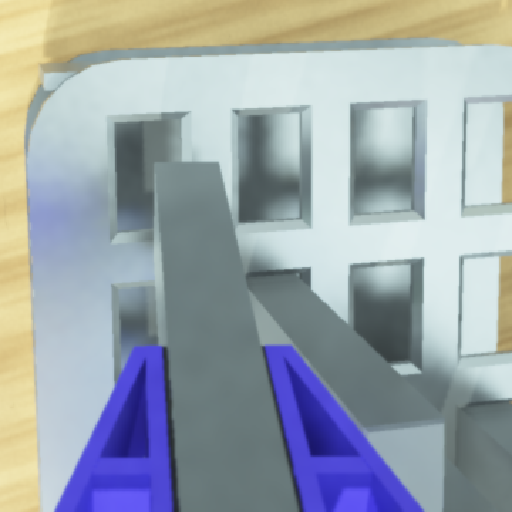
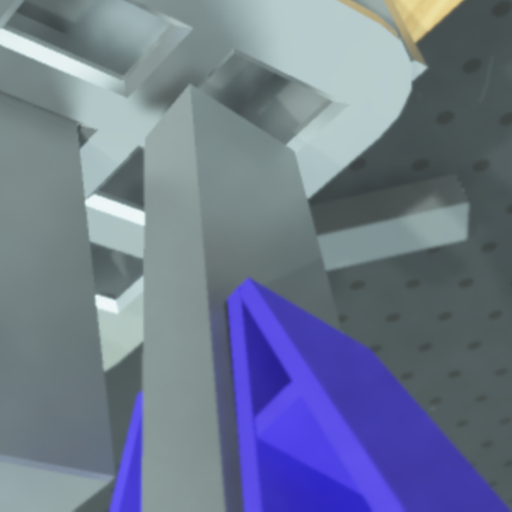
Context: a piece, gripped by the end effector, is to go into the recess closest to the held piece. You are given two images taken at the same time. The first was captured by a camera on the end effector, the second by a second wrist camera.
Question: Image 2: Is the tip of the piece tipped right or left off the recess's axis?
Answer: Right
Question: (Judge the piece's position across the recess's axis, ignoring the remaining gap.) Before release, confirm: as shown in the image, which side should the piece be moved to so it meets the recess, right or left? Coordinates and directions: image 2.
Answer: Right
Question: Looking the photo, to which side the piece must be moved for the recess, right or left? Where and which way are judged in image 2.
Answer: Right
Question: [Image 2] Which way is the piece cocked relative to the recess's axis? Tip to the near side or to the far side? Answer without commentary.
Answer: Far side
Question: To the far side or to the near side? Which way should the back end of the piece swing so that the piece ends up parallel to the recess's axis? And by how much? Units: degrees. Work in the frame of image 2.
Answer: Far side, 18 degrees
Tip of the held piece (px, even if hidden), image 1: x=185, y=208
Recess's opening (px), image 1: x=150, y=177
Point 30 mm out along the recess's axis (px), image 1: x=189, y=226
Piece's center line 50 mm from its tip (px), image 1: x=215, y=439
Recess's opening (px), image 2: x=260, y=109
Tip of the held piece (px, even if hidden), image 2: x=219, y=142
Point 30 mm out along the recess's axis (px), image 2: x=315, y=285
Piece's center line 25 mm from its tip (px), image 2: x=233, y=253
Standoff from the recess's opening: 4.4 mm
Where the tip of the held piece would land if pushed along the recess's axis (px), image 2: x=213, y=120
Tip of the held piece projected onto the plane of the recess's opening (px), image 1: x=179, y=201
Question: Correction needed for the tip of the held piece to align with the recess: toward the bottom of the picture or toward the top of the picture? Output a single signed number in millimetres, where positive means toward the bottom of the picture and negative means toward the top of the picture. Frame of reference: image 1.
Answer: -4.6
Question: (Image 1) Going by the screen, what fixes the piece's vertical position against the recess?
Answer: Bring it higher
